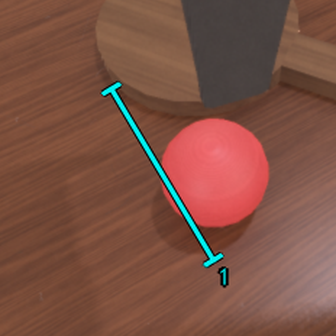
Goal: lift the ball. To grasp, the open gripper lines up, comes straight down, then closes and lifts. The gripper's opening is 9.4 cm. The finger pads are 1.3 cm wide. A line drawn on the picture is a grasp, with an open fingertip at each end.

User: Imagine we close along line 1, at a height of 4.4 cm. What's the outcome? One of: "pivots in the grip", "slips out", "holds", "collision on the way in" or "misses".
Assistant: misses
